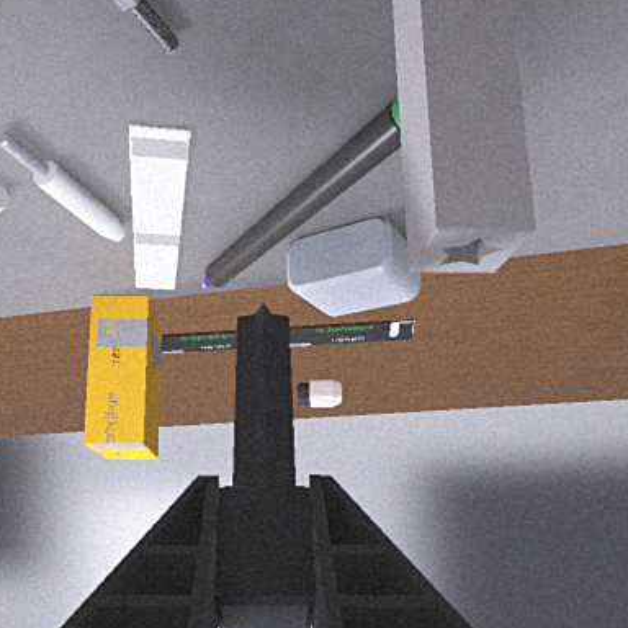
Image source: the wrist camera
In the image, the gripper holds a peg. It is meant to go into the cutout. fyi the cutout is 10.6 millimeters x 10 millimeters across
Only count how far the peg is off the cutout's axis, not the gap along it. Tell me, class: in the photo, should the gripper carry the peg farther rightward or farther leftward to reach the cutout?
It should carry it farther rightward.
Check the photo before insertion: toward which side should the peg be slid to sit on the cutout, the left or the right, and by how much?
The right, 36.4 mm
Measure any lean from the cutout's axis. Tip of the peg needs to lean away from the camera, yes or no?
No
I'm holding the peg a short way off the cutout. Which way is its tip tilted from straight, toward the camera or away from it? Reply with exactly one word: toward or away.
away
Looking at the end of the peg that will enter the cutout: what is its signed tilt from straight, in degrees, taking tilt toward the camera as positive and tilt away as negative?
-26°
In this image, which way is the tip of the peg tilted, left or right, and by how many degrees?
Left, 4 degrees
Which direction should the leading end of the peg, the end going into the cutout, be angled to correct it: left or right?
right
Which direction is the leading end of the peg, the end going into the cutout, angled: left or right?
left
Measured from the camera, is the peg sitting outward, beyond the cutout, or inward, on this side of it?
Outward
